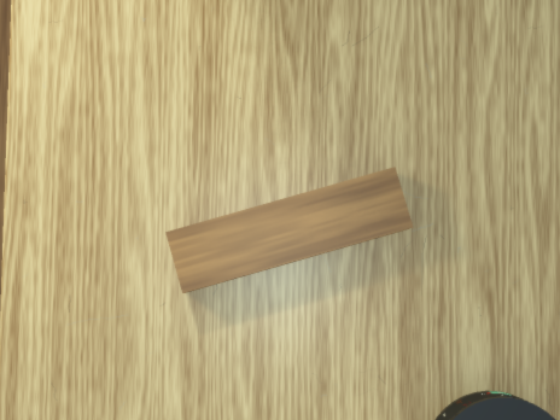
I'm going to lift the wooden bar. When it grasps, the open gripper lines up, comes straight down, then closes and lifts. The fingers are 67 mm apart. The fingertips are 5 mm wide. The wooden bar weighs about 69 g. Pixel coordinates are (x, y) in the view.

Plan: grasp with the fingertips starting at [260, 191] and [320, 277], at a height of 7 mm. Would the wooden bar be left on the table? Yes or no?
No
